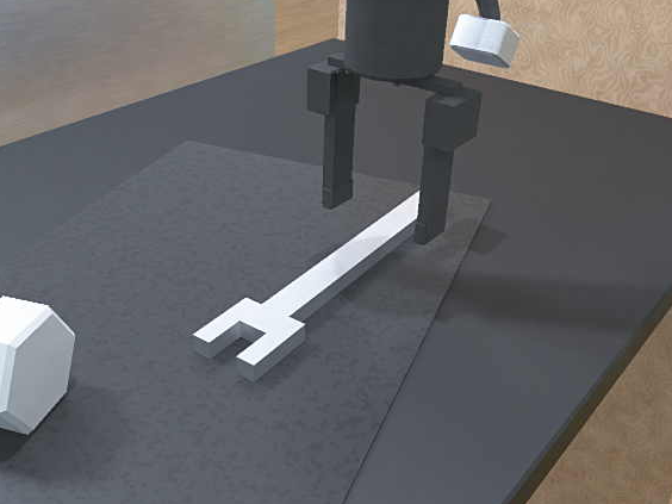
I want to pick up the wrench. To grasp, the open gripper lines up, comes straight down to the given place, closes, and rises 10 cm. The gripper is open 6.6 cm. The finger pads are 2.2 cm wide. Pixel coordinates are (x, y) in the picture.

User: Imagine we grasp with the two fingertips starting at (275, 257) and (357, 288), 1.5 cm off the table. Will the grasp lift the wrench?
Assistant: No.
